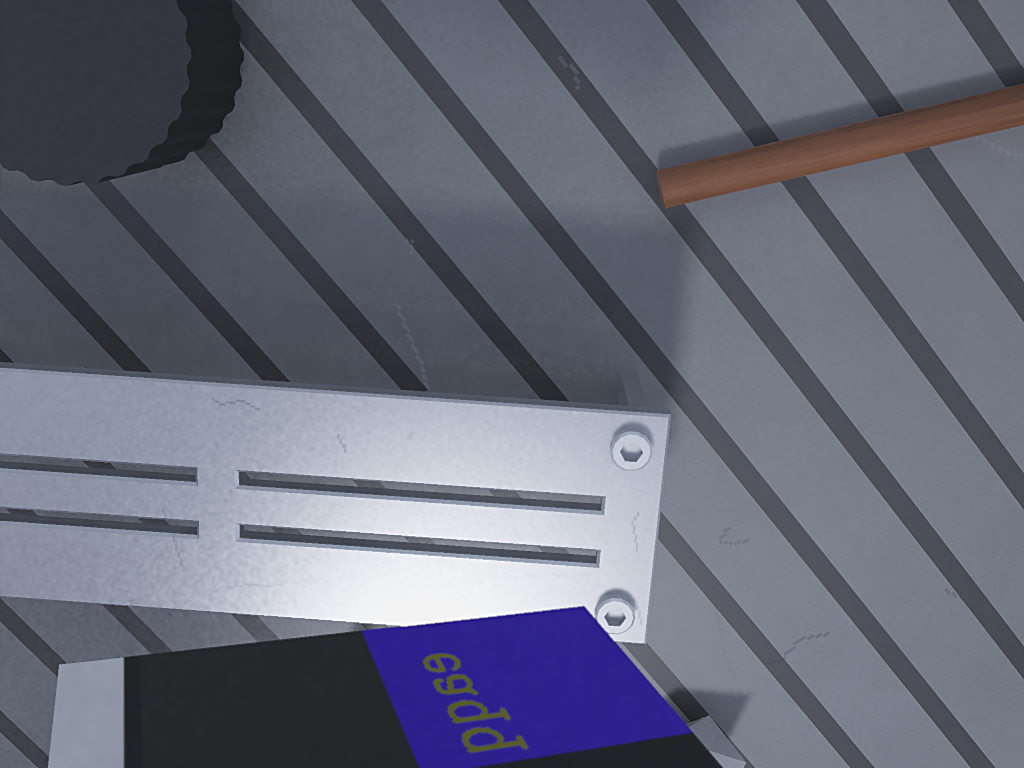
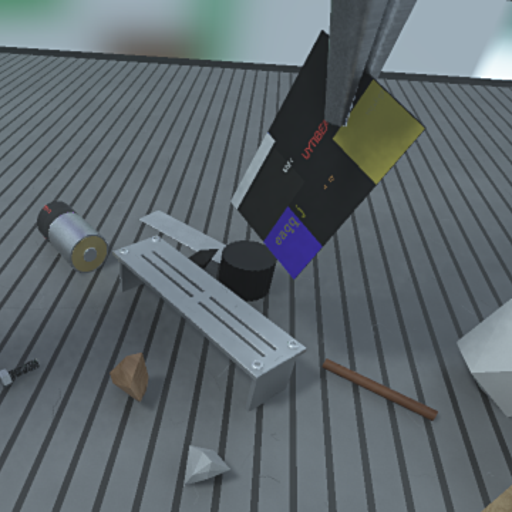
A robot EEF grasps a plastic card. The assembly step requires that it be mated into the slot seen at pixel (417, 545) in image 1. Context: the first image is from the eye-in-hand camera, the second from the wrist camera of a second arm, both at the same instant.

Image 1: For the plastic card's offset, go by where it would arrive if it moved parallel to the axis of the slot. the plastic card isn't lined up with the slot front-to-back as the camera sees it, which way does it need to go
back, away from the camera

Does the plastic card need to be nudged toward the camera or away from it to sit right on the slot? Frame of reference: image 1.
Away from it

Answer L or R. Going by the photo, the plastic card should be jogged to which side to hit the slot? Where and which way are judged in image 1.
R

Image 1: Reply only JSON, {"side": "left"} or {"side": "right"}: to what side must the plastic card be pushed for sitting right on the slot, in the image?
{"side": "right"}

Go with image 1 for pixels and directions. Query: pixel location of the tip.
(342, 635)

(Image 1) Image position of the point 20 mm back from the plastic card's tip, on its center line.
(385, 746)

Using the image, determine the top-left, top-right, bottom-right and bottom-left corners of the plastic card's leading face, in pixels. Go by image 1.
(75, 661), (572, 605), (571, 613), (75, 669)

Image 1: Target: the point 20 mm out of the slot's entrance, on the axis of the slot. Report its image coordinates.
(399, 608)

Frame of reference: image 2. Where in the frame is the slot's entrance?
(229, 327)

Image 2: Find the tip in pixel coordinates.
(261, 239)

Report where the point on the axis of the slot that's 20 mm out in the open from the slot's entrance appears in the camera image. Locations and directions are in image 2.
(234, 299)

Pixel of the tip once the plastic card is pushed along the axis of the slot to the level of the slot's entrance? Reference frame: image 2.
(245, 316)

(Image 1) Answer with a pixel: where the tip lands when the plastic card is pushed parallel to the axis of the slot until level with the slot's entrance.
(408, 459)
